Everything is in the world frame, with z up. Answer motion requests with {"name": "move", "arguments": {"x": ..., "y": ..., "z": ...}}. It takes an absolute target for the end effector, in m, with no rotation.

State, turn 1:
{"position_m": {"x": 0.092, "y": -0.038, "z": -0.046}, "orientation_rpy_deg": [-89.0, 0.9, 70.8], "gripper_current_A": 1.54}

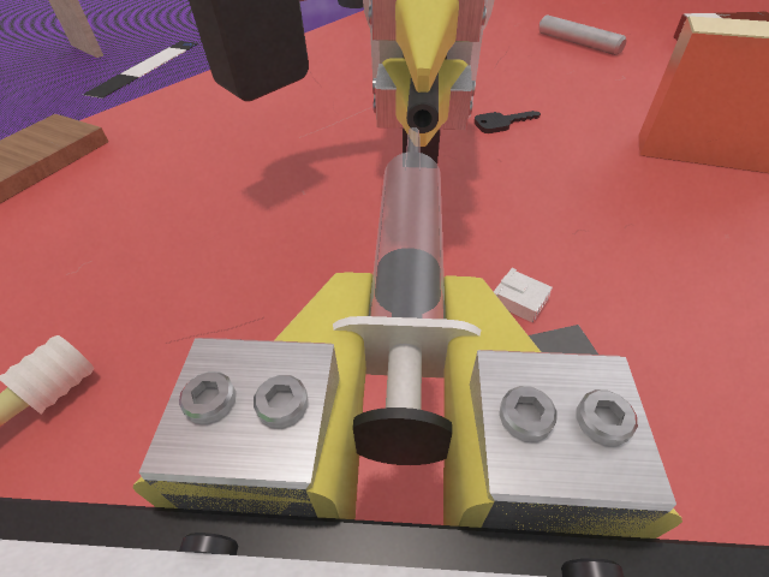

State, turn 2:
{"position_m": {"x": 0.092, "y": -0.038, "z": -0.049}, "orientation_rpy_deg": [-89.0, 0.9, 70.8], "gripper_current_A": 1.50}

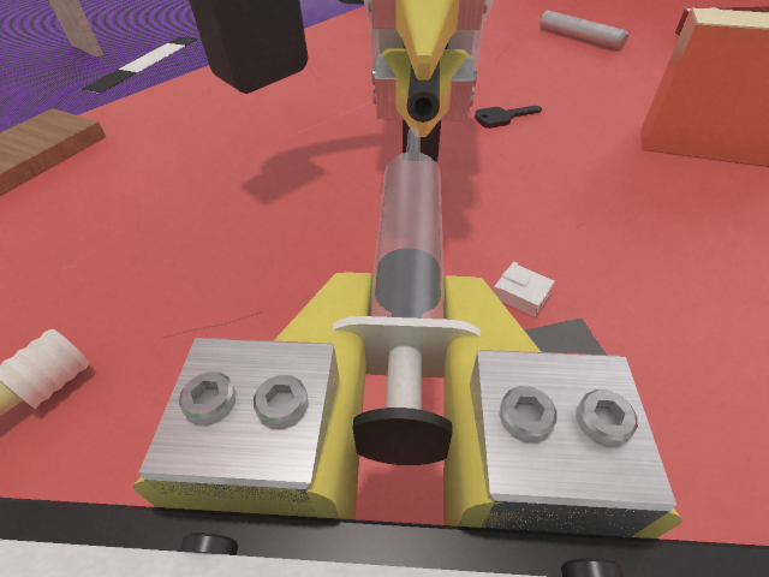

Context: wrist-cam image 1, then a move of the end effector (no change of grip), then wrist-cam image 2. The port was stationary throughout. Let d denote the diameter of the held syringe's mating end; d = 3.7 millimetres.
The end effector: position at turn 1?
{"x": 0.092, "y": -0.038, "z": -0.046}
